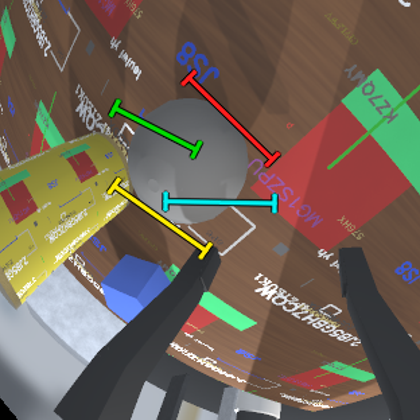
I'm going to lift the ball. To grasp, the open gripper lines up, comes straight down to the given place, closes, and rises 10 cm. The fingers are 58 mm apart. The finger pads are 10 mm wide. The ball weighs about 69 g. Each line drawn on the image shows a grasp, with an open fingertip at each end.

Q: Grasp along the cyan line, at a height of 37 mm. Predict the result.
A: A finger hits the ball on the way in.
